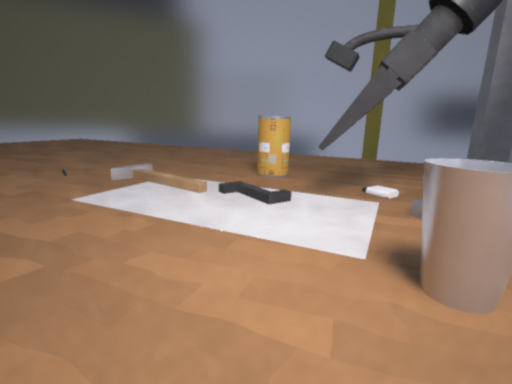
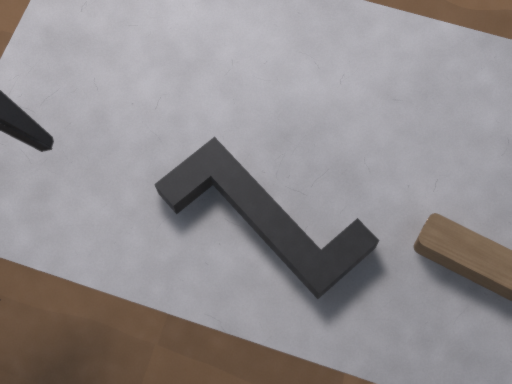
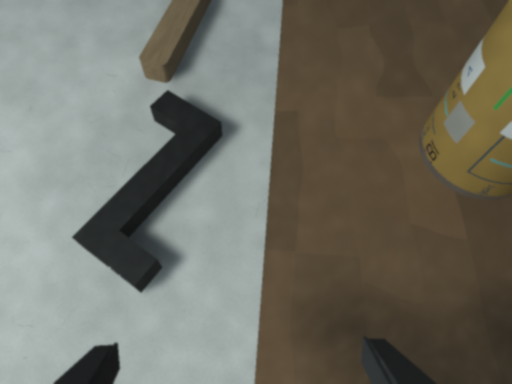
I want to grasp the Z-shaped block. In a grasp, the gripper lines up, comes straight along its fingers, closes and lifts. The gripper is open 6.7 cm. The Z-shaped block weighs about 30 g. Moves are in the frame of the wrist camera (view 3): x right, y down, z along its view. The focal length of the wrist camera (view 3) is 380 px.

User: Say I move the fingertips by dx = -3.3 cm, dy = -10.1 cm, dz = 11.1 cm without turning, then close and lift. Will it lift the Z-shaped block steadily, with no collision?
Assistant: No
